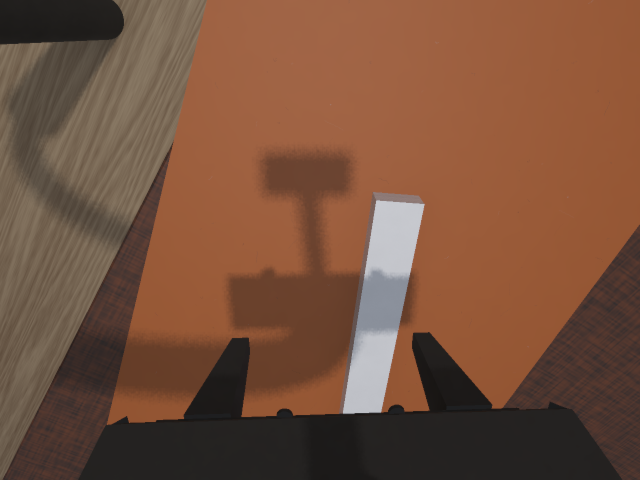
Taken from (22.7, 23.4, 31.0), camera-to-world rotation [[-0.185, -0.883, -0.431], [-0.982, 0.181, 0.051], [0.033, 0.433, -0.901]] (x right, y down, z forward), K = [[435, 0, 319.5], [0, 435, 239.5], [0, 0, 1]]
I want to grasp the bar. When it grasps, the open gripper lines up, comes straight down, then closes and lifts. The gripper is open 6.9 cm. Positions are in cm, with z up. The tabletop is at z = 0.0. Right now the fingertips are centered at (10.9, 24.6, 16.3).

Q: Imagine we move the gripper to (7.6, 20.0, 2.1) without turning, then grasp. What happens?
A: The fingers miss it, and close on air.

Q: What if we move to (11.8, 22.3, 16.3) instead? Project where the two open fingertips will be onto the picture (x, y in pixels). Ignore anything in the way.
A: (298, 317) and (465, 312)

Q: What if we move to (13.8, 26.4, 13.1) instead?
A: (204, 256) and (353, 252)

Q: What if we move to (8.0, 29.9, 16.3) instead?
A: (152, 413) and (303, 408)

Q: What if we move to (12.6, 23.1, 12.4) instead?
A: (280, 258) and (422, 254)

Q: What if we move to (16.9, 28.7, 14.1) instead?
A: (122, 212) and (290, 208)

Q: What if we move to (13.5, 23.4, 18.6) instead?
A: (258, 322) and (455, 316)

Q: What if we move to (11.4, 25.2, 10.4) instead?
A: (249, 267) and (377, 264)
